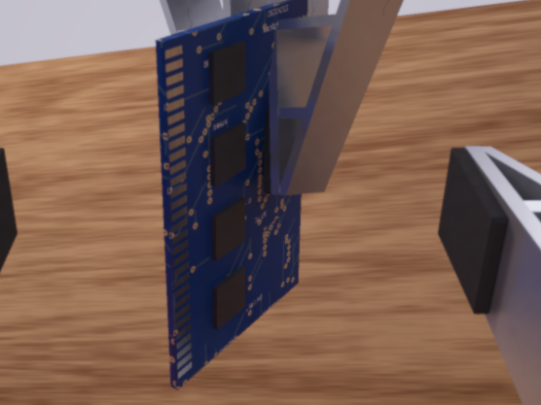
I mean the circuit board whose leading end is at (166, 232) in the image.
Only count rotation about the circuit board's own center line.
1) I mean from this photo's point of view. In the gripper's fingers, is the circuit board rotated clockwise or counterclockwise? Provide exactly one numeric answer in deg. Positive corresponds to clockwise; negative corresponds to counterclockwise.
13

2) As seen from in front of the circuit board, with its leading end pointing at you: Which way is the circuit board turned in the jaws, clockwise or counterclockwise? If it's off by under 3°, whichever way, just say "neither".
clockwise

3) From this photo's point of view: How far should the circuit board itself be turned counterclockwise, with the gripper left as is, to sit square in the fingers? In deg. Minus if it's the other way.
13

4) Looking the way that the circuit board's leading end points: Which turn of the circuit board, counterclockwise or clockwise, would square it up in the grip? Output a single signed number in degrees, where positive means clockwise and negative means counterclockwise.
13
